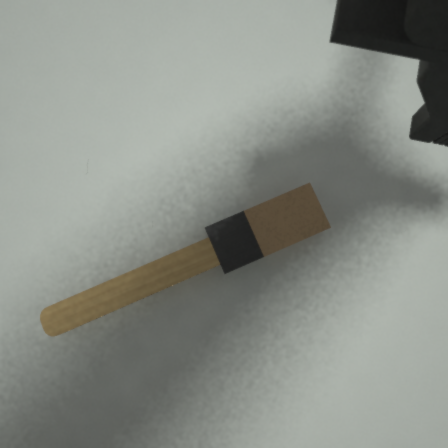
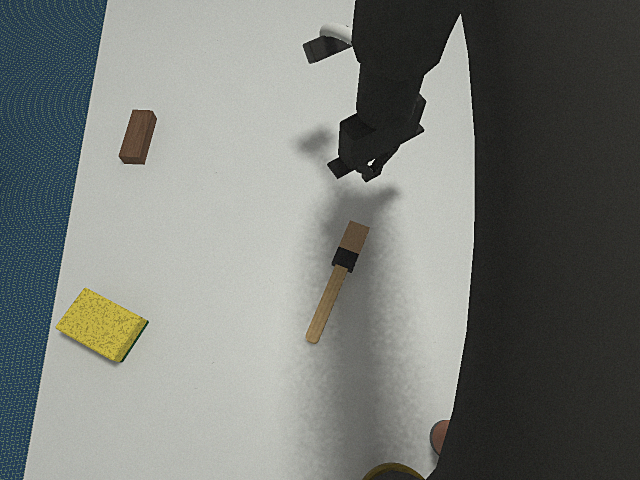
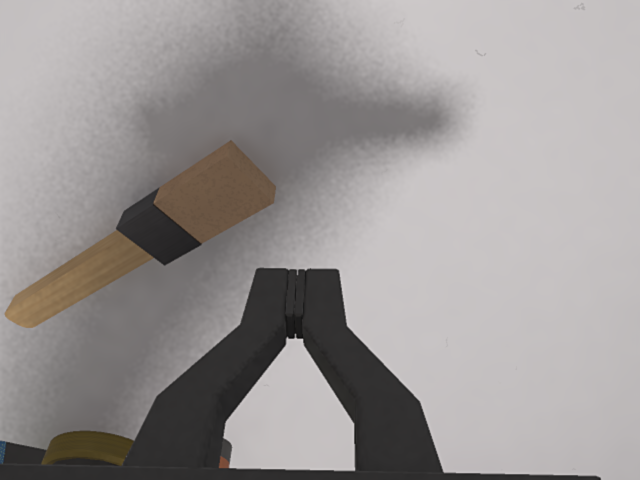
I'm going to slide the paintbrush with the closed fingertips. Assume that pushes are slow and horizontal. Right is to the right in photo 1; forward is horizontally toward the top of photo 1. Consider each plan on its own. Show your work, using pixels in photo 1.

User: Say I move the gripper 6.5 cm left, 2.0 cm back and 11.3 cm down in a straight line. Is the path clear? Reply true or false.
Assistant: Path of the gripper's tip: (438, 132) to (257, 216)
Height above the table: 8.9 cm to -2.4 cm
After 9.1 cm, a finger hits the paintbrush at (290, 206).
Answer: false

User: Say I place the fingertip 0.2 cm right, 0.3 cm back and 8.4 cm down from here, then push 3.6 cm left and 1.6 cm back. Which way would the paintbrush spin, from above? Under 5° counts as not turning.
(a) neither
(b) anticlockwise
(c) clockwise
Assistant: Center of mass: (201, 256)
Path: (366, 185) to (311, 209)
The line of the push goes through the center of mass.
That leaves almost no lever to turn it.
Answer: a
